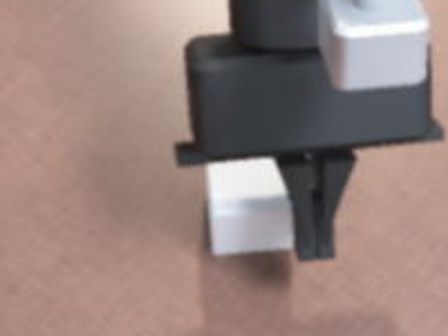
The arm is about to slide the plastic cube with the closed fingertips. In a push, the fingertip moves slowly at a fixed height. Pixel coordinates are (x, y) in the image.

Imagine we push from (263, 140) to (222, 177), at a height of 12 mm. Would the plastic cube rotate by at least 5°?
Yes.
